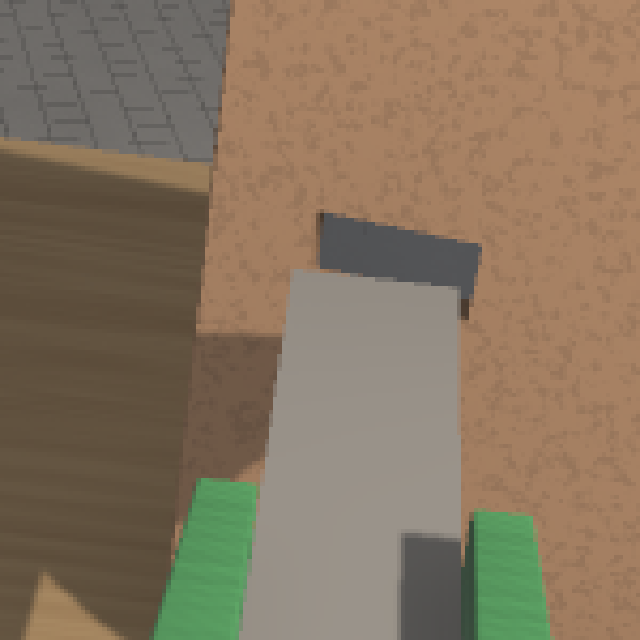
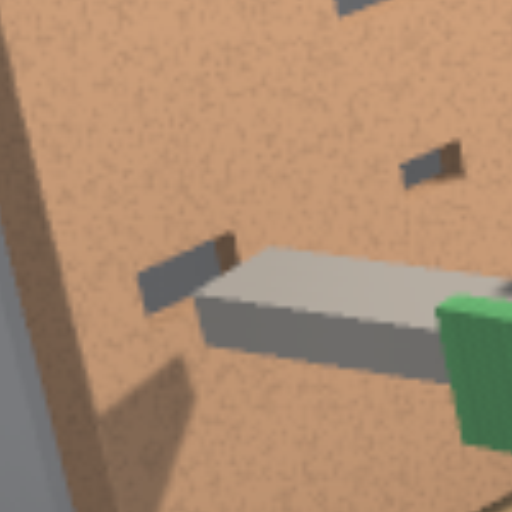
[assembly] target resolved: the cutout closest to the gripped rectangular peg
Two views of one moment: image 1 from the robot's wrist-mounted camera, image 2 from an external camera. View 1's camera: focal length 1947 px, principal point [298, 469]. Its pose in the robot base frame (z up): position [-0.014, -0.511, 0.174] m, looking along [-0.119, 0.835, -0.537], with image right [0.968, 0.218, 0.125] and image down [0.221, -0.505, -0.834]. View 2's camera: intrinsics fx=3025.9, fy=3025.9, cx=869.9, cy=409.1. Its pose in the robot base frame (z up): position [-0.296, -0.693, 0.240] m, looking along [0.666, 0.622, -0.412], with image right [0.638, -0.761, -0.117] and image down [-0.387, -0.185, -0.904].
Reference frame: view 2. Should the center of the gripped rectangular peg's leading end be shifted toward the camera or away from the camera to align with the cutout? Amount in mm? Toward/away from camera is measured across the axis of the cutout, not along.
away, 0.1 mm
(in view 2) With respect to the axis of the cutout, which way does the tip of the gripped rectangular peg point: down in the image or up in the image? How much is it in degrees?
down, 4°
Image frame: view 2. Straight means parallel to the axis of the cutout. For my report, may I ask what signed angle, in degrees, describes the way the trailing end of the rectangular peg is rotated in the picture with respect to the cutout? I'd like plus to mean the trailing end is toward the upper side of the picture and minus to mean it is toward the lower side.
+4°
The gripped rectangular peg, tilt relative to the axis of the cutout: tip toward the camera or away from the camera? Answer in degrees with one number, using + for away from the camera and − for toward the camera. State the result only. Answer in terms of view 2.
-8
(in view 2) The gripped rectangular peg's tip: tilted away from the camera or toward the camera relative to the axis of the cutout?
toward
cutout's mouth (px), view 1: [393, 266]
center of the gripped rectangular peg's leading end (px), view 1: [370, 313]
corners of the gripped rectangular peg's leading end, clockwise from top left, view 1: [292, 268], [458, 287], [447, 357], [285, 339]
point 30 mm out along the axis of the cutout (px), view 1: [341, 388]
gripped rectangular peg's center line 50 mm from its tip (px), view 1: [352, 577]
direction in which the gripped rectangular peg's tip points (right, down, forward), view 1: [0.06, -0.54, 0.84]
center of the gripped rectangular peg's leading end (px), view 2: [237, 295]
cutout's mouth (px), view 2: [191, 280]
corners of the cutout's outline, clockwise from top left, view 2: [135, 273], [232, 229], [245, 287], [149, 332]
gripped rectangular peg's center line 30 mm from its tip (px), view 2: [385, 317]
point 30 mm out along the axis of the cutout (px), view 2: [313, 311]
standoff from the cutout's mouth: 11.8 mm
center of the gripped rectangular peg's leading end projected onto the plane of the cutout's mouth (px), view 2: [190, 283]
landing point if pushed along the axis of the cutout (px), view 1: [389, 269]
